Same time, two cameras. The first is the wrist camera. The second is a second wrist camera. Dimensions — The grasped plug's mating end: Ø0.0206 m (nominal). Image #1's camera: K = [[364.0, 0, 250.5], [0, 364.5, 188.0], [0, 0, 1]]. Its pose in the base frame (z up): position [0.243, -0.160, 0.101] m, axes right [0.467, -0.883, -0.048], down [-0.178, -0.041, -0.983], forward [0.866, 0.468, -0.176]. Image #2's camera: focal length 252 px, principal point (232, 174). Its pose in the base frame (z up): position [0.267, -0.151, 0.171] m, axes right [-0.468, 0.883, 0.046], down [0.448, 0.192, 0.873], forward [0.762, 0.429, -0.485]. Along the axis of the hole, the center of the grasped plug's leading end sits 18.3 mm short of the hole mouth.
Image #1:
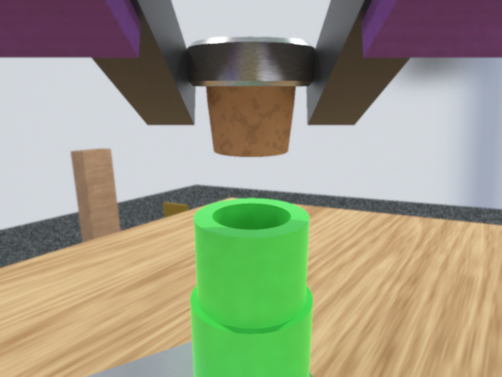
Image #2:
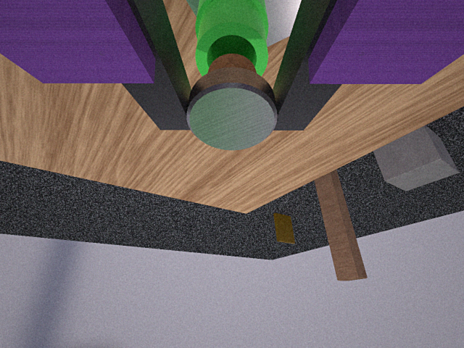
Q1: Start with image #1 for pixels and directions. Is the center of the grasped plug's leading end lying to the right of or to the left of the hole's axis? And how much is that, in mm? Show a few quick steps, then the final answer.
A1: Leading end at (250, 150), hole at (251, 215)
Gap along the axis ≈ 18.3 mm
Pushed straight in, it lands at (250, 221)
Its miss has a component of 0.6 px left
Scale that way ≈ 3.78 px/mm
Offset = 0.6 / 3.78 = 0.2 mm
=> 0.2 mm left
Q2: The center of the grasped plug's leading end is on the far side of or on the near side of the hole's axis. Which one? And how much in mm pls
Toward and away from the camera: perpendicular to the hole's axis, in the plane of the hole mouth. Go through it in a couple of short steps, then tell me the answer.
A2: Image #1: leading end at (250, 150), hole at (251, 215)
Image #2: leading end at (232, 77), hole at (231, 60)
Let g be the gap along the axis, d the offset away from image #1's camera, and s the offset to the right in image #1
s ≈ -0.2 mm
In image #1 it looks 15.8 mm out along the axis: 0.94 g + 0.33 d = 15.8
In image #2 it looks 5.7 mm out along the axis: 0.52 g + 0.85 d = 5.7
Solving: g = 18.4 mm, d = -4.6 mm
=> 4.6 mm to the near side
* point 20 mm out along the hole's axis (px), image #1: (251, 141)
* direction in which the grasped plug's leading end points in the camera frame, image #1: [0.00, 0.96, 0.26]
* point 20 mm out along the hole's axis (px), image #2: (231, 90)
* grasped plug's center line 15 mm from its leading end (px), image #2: (232, 104)
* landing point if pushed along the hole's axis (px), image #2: (232, 49)
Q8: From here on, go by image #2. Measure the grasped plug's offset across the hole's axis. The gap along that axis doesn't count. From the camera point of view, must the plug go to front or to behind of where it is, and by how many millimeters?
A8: To behind, 4.6 mm
